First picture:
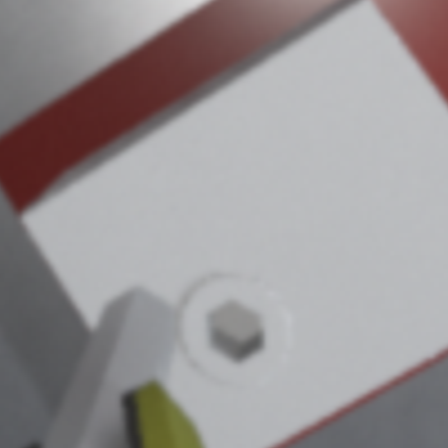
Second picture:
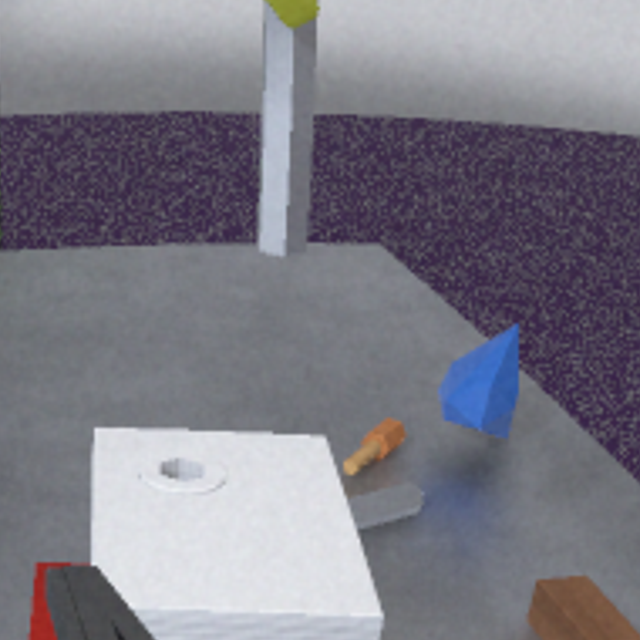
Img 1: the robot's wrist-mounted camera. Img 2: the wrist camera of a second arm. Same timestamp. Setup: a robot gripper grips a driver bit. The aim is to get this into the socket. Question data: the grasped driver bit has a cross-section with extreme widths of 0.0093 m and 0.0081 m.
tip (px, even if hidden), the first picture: [140, 322]
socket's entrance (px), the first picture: [234, 331]
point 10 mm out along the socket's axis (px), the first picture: [230, 351]
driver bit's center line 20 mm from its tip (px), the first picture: [123, 375]
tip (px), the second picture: [281, 249]
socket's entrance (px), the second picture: [182, 469]
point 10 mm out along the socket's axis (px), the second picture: [185, 421]
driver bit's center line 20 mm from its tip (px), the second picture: [286, 138]
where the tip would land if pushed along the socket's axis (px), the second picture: [262, 473]
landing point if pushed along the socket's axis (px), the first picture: [177, 241]
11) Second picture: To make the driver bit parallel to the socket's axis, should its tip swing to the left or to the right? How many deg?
1° left
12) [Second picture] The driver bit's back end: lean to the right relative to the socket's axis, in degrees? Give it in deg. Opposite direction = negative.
-1
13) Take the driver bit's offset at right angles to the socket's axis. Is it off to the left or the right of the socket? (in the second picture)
right
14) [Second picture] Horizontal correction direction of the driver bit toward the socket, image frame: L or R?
L
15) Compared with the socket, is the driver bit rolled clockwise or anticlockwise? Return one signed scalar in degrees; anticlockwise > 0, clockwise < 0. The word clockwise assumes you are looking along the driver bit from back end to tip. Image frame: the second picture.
-1
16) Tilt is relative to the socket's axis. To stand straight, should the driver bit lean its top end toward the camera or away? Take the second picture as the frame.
away
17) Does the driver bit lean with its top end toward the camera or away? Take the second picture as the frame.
toward
